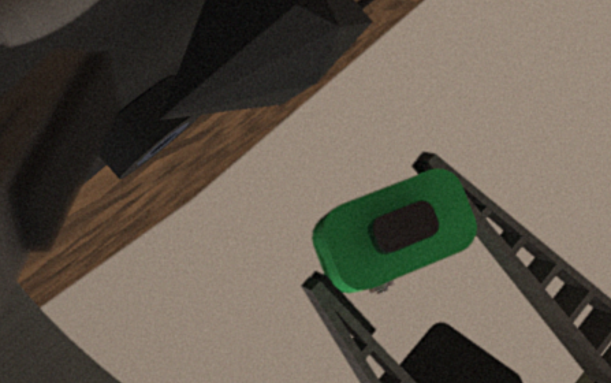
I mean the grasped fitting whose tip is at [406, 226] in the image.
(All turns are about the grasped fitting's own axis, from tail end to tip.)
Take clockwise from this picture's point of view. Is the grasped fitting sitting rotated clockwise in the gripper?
yes

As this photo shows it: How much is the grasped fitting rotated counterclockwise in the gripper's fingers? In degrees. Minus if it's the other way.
-26

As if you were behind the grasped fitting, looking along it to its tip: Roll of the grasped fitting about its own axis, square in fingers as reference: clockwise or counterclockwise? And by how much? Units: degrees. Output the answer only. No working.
counterclockwise, 26°
